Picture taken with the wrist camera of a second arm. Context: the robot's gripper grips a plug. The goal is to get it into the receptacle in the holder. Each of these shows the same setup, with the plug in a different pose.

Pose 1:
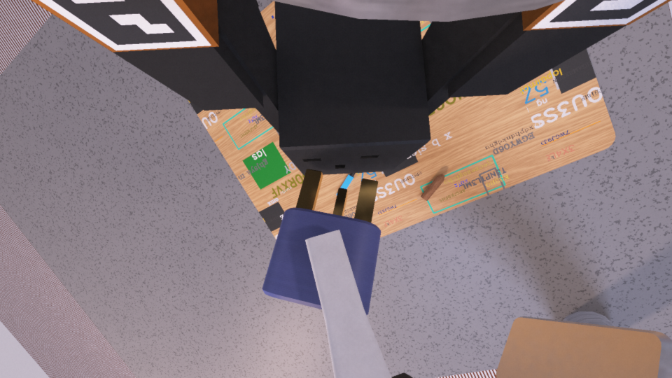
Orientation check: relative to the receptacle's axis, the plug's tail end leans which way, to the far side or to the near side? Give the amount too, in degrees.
15° to the near side

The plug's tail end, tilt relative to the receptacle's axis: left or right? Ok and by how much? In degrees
15° left

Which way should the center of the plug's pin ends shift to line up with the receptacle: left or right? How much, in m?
0.001 m left

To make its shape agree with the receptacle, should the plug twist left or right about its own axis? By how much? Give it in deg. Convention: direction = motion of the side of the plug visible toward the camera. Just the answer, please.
5° right

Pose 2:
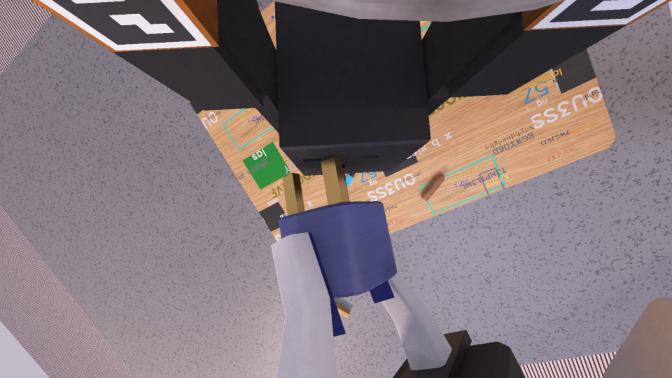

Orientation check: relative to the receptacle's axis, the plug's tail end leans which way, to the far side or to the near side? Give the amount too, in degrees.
4° to the near side

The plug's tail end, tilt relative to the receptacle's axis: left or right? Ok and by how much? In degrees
7° right

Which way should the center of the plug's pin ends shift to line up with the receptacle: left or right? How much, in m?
0.007 m right

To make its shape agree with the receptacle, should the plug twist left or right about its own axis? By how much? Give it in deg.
38° right

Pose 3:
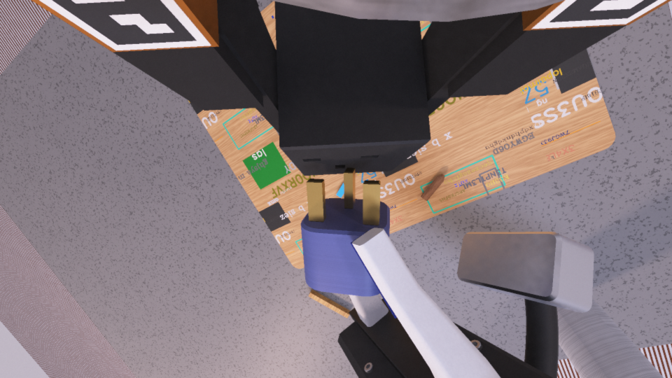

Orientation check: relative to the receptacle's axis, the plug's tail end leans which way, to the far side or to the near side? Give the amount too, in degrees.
24° to the far side

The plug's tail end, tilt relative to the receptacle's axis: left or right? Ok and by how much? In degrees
2° left

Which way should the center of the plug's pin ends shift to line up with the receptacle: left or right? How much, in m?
0.002 m left

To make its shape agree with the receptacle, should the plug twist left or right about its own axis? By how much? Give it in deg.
12° right

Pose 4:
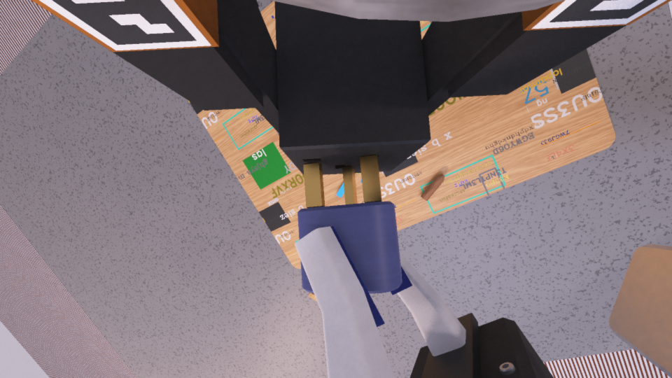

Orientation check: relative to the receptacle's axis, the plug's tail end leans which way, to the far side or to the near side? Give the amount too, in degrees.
0°

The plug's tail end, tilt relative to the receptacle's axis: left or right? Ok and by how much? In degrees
2° right

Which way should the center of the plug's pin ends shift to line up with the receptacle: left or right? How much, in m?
0.002 m left

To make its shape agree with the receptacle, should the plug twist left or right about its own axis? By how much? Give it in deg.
14° right

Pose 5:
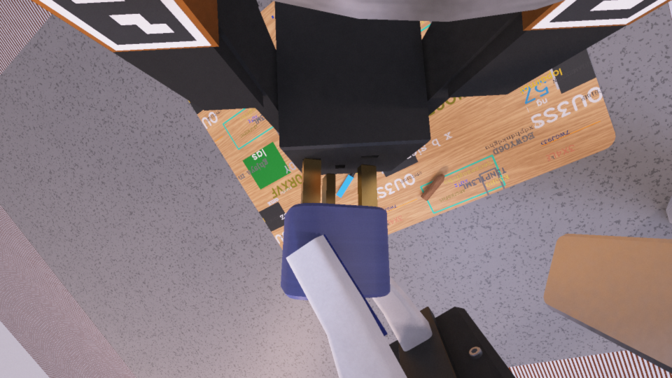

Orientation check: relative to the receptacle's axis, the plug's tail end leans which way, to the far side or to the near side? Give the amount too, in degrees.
9° to the near side

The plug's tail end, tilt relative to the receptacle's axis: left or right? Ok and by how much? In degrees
3° left

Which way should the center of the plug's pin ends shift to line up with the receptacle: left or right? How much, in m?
0.003 m right

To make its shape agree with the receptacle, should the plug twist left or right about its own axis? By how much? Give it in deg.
17° left

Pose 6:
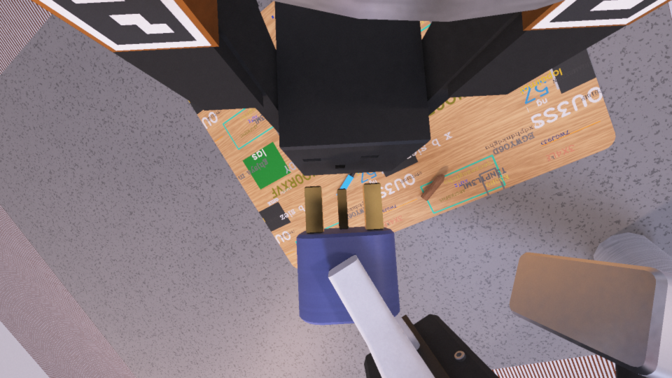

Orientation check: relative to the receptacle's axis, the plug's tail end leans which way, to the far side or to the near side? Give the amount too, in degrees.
0°

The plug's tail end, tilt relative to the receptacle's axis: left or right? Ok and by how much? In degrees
0°

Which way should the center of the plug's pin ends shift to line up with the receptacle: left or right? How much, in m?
0.000 m

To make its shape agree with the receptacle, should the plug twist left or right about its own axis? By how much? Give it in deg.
0°

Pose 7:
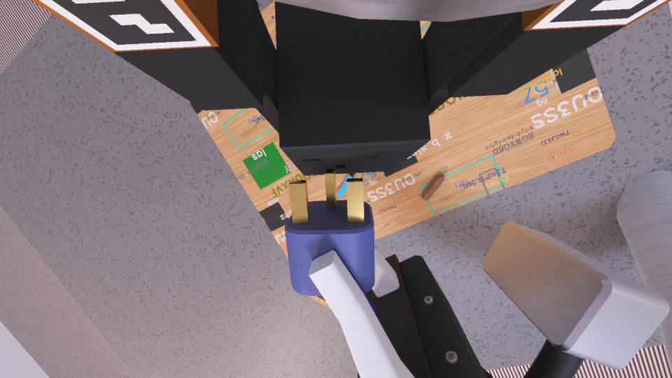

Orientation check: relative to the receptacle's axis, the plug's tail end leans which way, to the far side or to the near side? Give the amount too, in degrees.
22° to the far side

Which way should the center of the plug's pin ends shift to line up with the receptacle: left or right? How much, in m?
0.005 m right

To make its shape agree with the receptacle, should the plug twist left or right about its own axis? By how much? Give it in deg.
5° right

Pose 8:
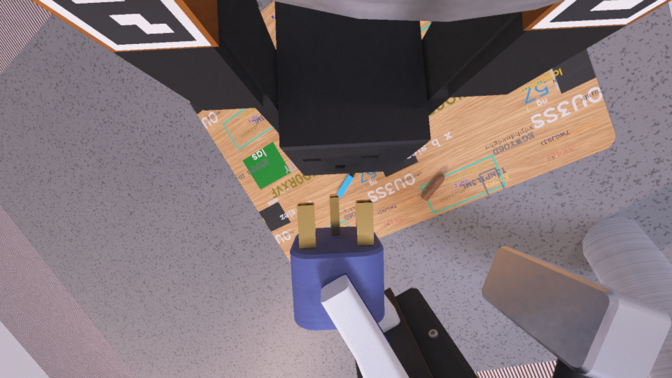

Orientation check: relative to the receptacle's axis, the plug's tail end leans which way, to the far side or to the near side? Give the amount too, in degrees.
13° to the far side

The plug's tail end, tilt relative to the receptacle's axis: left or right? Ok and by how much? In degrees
1° left

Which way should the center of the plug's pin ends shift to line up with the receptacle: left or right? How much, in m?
0.003 m right

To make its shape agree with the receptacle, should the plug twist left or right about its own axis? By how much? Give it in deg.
1° left
